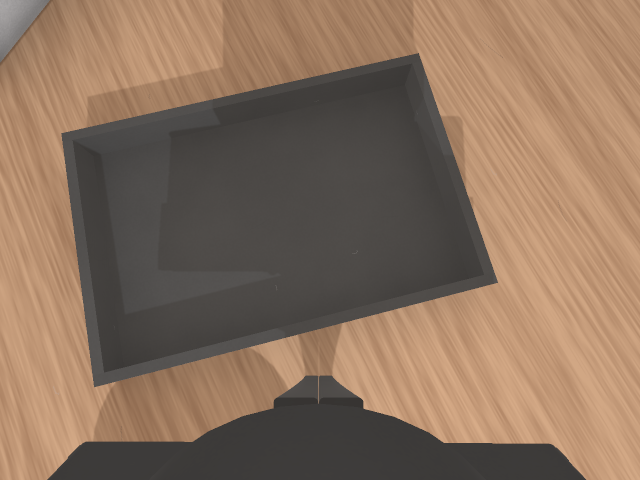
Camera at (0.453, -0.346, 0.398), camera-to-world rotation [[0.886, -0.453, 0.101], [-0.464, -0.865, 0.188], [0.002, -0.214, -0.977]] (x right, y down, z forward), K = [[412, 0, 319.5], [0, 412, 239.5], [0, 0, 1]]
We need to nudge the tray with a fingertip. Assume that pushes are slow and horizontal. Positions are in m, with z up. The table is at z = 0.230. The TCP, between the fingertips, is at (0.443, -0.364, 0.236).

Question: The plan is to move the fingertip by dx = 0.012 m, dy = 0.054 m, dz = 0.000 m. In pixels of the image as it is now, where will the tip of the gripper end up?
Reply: (283, 247)

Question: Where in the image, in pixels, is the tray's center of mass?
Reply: (274, 214)

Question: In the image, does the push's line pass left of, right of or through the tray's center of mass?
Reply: Through it

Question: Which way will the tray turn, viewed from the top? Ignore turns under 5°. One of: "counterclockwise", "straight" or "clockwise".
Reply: straight
